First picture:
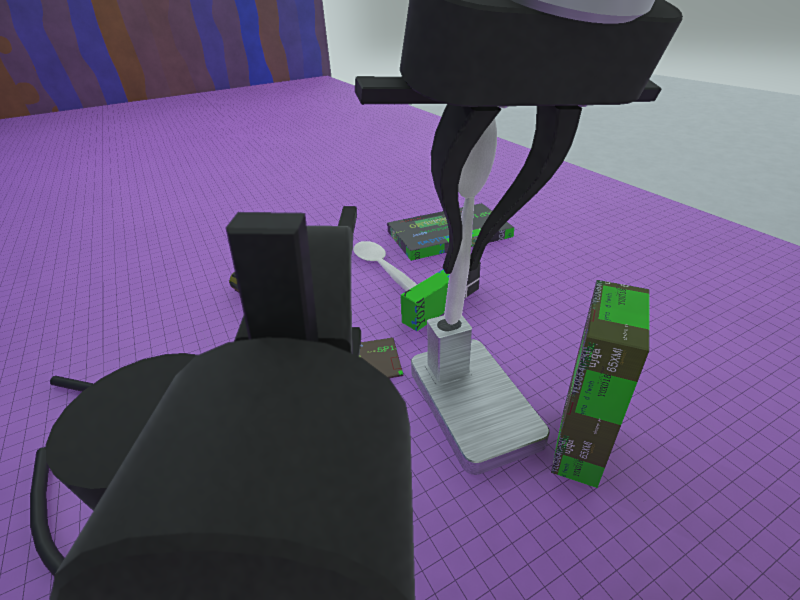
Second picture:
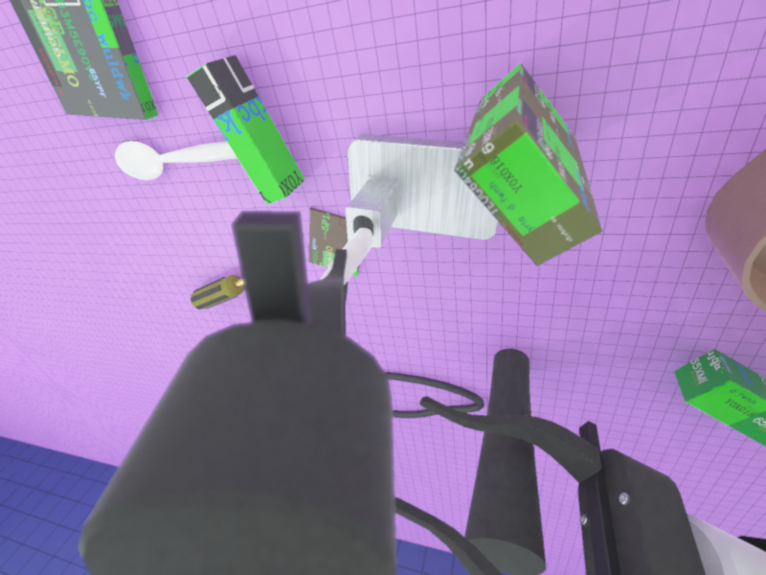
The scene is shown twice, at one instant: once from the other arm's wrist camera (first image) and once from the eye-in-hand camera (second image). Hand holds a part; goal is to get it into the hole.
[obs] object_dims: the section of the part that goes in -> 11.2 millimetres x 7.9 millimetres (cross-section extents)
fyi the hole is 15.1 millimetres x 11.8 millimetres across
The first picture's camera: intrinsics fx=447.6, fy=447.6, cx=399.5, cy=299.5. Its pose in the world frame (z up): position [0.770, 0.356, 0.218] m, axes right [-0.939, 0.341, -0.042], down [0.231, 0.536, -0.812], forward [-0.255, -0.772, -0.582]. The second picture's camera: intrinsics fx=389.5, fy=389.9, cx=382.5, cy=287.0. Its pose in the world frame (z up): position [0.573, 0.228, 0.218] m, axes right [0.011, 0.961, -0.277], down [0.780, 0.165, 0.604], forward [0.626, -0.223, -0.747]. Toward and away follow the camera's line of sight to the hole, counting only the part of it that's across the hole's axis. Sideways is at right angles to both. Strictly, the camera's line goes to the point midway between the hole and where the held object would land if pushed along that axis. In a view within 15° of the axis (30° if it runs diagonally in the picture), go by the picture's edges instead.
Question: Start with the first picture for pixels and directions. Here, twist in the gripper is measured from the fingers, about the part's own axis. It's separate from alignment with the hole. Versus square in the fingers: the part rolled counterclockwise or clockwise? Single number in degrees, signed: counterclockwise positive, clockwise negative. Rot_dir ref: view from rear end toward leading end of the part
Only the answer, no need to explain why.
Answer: 20

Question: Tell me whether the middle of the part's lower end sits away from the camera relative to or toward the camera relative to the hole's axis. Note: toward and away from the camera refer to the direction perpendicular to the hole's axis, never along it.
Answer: toward

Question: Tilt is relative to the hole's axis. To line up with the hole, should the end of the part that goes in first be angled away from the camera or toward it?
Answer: away

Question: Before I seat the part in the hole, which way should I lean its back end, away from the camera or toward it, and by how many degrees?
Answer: Toward the camera, by 3 degrees.

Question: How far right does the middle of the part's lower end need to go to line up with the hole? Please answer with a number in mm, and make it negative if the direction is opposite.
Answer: -1.6

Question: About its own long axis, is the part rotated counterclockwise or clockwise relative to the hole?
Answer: counterclockwise

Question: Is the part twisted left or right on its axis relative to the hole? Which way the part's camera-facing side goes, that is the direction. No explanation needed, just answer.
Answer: right

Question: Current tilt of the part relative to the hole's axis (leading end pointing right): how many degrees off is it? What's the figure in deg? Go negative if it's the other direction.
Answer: -5

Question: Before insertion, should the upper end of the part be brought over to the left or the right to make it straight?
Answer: left
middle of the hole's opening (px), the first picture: (449, 324)
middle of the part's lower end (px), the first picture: (452, 321)
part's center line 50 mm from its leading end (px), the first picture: (463, 244)
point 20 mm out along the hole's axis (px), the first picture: (450, 297)
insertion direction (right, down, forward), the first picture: [0.04, 0.81, 0.58]
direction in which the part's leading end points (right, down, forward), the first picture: [-0.05, 0.83, 0.55]
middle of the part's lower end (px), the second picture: (367, 234)
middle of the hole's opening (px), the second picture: (363, 228)
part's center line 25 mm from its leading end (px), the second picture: (350, 257)
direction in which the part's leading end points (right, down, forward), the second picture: [0.28, -0.52, 0.81]
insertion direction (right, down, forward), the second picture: [0.28, -0.60, 0.75]
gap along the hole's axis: 5.4 mm
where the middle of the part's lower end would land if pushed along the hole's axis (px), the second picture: (370, 229)
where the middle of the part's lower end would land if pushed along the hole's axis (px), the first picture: (451, 328)
